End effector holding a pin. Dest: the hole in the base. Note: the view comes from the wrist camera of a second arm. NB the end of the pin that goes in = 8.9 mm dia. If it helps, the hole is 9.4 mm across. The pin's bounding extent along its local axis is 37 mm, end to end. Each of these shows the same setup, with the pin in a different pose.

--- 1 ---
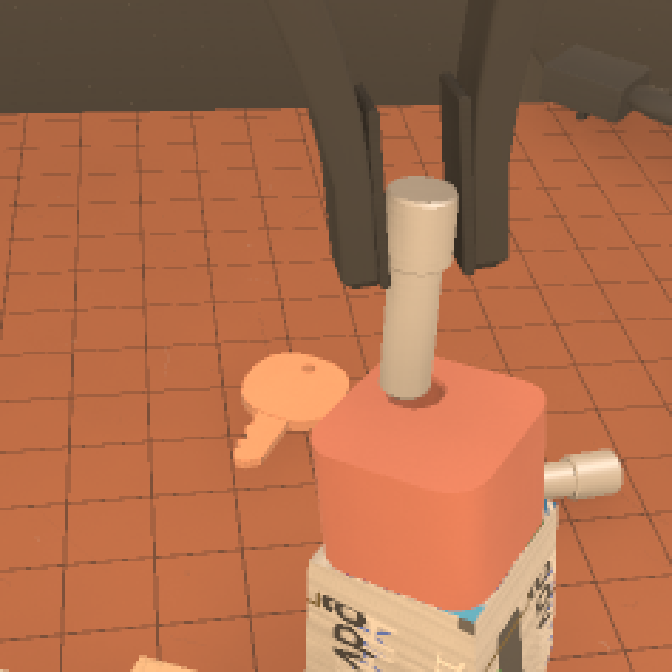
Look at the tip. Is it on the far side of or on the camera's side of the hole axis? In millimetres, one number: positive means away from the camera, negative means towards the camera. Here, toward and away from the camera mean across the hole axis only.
0
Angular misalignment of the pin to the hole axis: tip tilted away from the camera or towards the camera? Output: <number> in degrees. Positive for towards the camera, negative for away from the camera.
2
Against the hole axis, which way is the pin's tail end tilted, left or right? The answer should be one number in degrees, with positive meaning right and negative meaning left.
8
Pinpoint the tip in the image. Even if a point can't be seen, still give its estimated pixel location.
(404, 389)
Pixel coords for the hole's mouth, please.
(416, 391)
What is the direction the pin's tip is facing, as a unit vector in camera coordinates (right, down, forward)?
[-0.07, 0.82, 0.57]

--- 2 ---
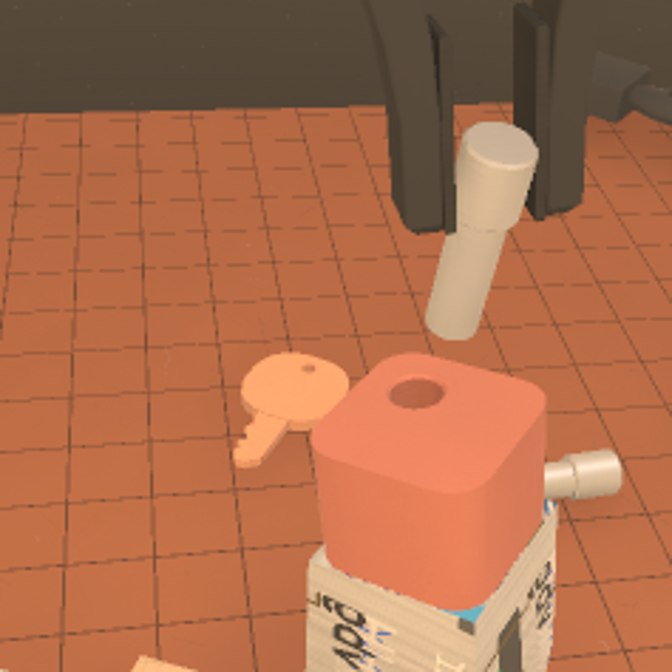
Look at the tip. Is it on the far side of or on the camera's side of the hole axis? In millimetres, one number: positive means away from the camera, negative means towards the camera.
1
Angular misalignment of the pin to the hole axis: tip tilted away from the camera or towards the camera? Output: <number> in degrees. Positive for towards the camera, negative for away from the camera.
-12
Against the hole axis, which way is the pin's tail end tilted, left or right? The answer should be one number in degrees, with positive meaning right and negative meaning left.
13
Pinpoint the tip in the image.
(449, 327)
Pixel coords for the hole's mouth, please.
(416, 391)
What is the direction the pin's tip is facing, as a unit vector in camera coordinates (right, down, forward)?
[-0.16, 0.66, 0.74]

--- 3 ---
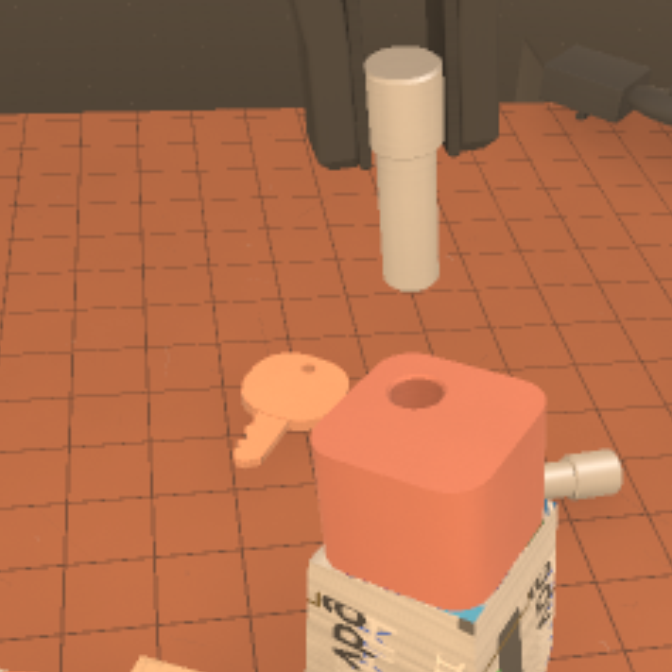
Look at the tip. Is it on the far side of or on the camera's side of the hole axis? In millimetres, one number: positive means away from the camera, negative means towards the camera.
-1
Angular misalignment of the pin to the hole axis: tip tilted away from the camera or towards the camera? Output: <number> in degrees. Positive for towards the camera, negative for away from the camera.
-6
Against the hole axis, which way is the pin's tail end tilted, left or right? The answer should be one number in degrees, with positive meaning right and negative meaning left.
1
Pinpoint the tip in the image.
(411, 280)
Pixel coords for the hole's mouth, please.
(416, 391)
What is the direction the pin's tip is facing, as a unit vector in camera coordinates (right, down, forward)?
[0.05, 0.73, 0.68]

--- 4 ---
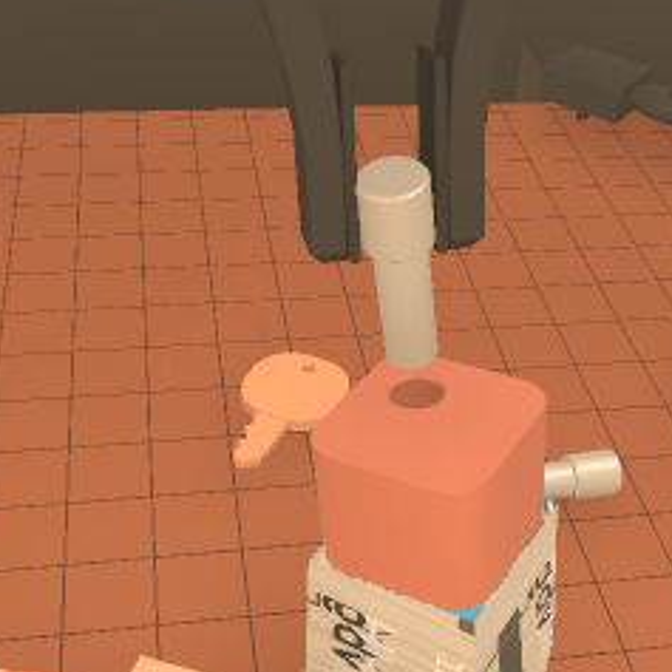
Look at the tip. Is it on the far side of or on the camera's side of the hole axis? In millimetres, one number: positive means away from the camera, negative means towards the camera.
2
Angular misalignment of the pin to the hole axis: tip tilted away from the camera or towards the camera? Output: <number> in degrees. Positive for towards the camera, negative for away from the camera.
-11
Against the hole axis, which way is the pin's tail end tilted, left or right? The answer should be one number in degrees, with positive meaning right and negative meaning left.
-2
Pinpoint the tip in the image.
(412, 356)
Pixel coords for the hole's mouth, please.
(416, 391)
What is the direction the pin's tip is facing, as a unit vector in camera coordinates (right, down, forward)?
[0.10, 0.68, 0.73]

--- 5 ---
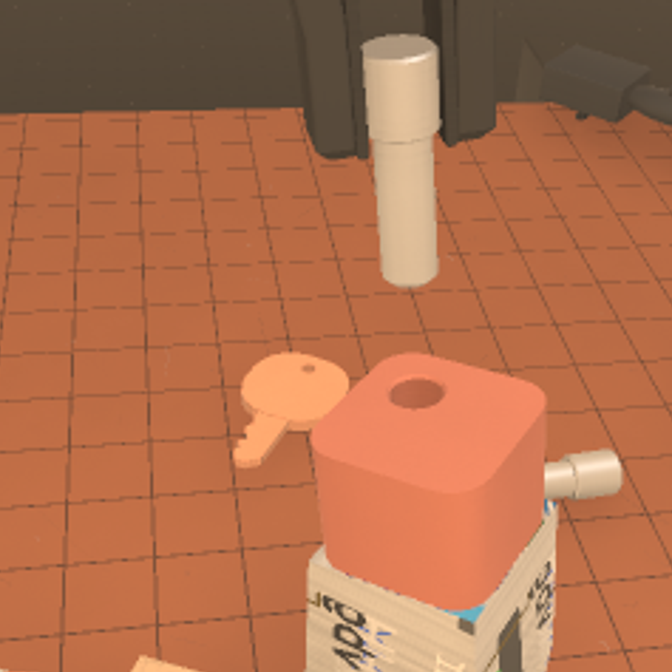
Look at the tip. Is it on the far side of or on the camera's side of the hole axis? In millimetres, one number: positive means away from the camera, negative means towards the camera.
-2
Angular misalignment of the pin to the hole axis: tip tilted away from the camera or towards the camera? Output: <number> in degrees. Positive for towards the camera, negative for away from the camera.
0
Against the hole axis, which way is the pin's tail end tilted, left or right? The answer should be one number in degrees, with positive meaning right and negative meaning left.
0
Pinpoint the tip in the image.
(410, 277)
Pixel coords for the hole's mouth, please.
(416, 391)
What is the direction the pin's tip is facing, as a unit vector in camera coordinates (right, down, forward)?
[0.06, 0.80, 0.59]
